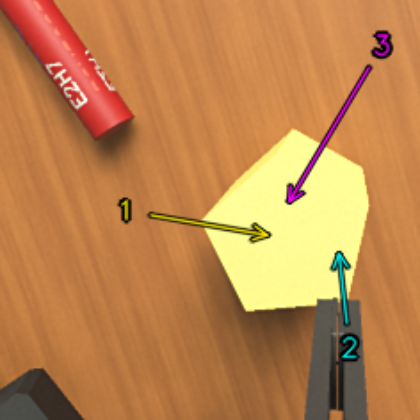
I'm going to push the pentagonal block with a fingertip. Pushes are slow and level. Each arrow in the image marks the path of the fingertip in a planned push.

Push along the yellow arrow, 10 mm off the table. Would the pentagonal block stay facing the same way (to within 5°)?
No.

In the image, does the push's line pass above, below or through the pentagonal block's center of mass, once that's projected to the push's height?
Below it

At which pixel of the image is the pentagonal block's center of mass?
[295, 213]

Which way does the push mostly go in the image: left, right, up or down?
right

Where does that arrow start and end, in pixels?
From [150, 215] to [267, 235]
